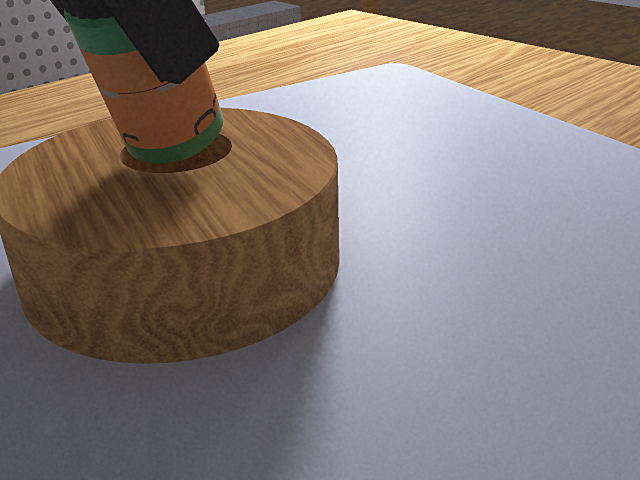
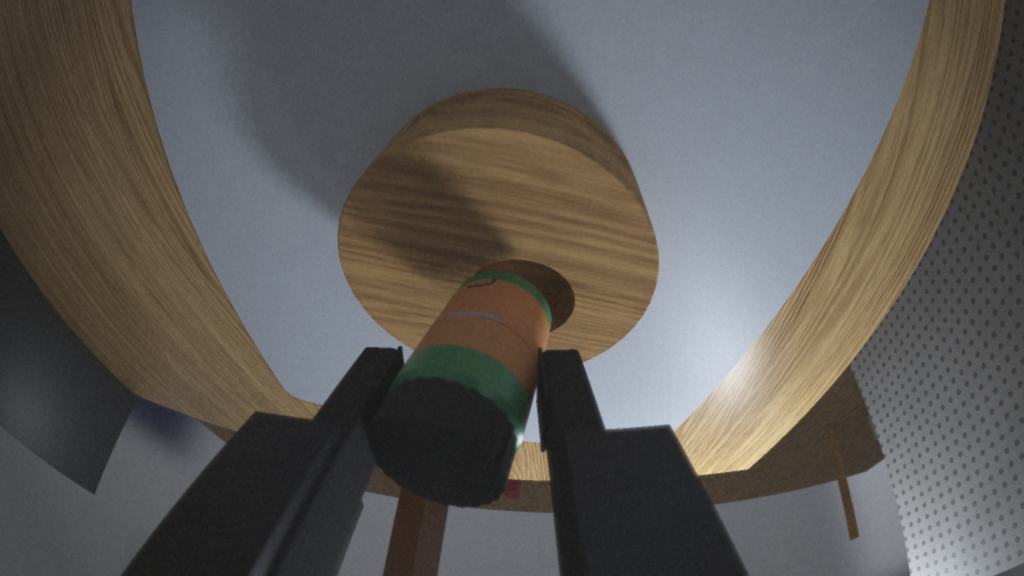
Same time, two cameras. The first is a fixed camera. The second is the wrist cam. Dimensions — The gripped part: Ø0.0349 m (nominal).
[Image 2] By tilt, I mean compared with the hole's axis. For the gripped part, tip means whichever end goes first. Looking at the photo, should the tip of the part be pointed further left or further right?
It should be pointed further left.

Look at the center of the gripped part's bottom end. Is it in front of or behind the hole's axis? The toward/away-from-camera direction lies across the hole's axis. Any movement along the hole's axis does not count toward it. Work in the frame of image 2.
in front

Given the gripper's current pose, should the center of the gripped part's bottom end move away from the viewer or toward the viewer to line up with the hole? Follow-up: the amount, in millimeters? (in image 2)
1.3 mm away

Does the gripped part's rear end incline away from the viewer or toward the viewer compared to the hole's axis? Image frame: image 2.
toward
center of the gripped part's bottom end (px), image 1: (176, 134)
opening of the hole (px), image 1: (176, 149)
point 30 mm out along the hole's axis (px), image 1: (164, 67)
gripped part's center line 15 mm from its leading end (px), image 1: (162, 99)
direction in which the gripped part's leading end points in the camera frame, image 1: [0.17, 0.68, 0.71]
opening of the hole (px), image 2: (519, 302)
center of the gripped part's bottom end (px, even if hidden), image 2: (502, 313)
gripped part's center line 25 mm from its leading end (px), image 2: (482, 357)
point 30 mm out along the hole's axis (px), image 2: (512, 371)
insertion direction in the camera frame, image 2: [0.09, -0.70, 0.71]
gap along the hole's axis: 7.9 mm
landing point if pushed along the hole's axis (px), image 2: (504, 297)
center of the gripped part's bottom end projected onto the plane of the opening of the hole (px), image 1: (179, 155)
